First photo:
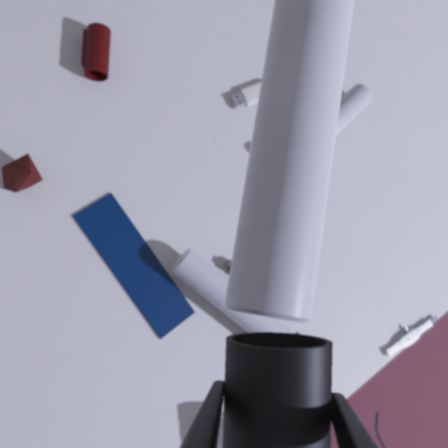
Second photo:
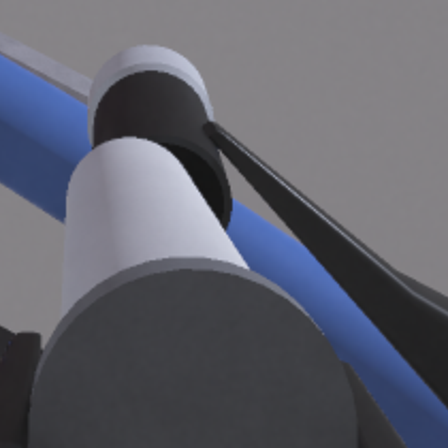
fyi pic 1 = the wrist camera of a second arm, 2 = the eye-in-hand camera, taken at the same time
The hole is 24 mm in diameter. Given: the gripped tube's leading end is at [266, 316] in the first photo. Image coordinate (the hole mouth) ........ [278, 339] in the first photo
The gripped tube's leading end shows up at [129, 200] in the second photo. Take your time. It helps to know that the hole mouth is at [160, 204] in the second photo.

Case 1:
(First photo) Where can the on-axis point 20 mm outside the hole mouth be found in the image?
[280, 261]
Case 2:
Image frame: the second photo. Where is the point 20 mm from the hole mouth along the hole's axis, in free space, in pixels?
[165, 242]
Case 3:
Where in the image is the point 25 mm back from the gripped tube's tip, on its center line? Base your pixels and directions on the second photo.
[136, 225]
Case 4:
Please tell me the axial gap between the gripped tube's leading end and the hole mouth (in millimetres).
5
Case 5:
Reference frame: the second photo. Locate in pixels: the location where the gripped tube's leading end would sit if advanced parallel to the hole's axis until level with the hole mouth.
[128, 191]
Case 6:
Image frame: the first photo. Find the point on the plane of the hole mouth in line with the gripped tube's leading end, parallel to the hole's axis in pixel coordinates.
[265, 335]
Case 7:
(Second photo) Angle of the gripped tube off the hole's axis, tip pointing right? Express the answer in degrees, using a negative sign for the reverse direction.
-2
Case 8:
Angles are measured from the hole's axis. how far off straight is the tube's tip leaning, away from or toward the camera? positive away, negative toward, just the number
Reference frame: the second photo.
+9°
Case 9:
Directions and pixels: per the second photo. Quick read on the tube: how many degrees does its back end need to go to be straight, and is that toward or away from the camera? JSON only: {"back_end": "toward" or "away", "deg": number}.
{"back_end": "away", "deg": 9}
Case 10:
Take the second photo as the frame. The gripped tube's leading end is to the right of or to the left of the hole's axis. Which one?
left
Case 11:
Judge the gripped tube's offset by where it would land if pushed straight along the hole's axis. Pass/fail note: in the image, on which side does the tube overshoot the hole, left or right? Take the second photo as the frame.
Left
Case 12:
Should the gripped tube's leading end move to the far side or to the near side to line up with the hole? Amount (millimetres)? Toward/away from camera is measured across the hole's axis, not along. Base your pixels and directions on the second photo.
3 mm to the far side
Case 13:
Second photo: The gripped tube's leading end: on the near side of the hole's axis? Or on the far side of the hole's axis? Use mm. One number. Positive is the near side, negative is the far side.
3
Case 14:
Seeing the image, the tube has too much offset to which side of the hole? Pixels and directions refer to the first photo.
The left
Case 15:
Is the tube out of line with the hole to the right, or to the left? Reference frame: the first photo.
left
